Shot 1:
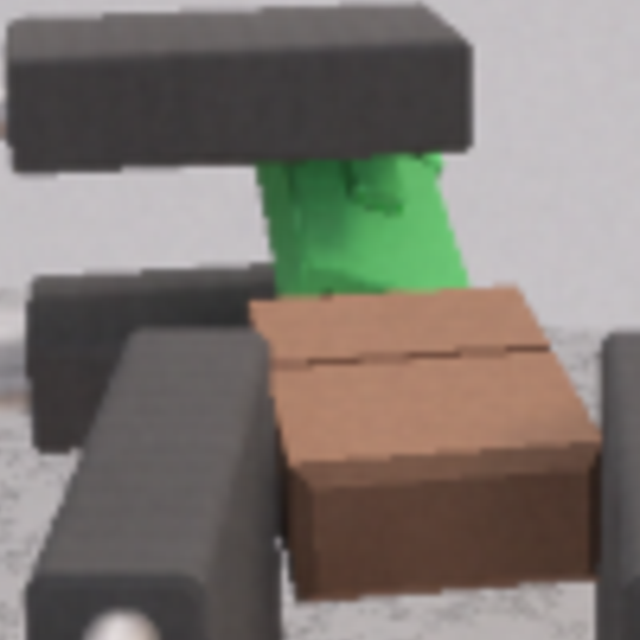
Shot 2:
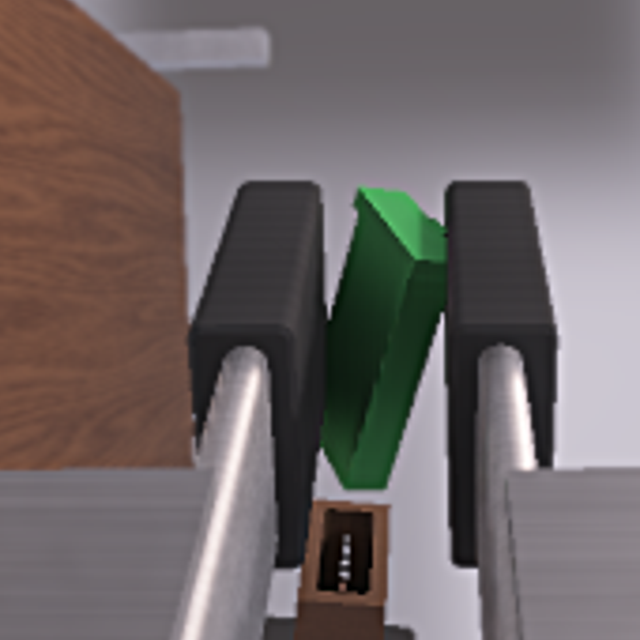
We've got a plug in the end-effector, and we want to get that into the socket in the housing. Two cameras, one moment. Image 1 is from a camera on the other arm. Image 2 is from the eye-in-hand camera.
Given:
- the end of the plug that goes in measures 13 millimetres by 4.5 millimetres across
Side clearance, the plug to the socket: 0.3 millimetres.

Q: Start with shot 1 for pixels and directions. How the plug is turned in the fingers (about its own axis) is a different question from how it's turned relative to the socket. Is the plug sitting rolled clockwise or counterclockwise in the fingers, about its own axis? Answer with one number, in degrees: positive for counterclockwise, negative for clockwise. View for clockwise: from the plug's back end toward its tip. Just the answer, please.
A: 22.7

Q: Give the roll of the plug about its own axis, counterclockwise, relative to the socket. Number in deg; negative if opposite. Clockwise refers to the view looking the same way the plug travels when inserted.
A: 22.7

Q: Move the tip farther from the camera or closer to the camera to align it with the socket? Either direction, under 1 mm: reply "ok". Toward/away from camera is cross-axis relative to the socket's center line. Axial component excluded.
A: Closer

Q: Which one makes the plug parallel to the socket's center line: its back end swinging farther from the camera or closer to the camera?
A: Farther

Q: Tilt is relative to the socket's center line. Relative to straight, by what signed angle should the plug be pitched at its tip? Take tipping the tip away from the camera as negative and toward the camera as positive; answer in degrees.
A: +10.0°

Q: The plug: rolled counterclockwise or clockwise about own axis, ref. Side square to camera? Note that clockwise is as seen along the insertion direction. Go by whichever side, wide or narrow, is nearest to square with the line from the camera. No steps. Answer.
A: Counterclockwise
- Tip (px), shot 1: (382, 316)
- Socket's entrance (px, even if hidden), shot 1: (386, 355)
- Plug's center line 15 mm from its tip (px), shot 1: (355, 210)
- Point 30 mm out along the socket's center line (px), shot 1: (333, 212)
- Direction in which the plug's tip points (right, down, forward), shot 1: [0.17, 0.55, -0.82]
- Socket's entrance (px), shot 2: (346, 549)
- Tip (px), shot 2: (342, 451)
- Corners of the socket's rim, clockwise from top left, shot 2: (324, 508), (375, 512), (370, 594), (314, 590)
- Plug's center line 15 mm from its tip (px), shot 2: (383, 314)
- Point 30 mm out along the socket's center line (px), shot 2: (369, 268)
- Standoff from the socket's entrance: 10.3 mm
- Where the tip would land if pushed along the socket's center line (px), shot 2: (335, 542)
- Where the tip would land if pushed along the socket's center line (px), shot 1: (403, 371)
